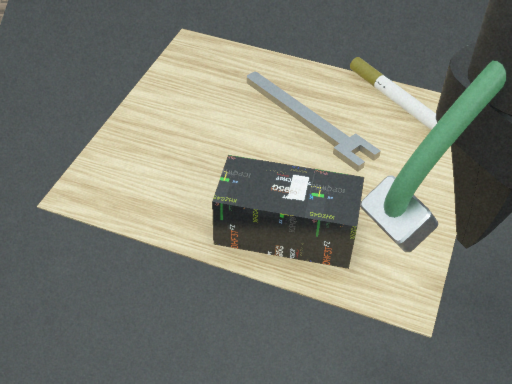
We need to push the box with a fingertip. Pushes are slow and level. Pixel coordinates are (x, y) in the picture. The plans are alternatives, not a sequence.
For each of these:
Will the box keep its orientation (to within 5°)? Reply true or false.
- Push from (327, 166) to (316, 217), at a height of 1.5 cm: false
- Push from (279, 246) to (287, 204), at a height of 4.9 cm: true
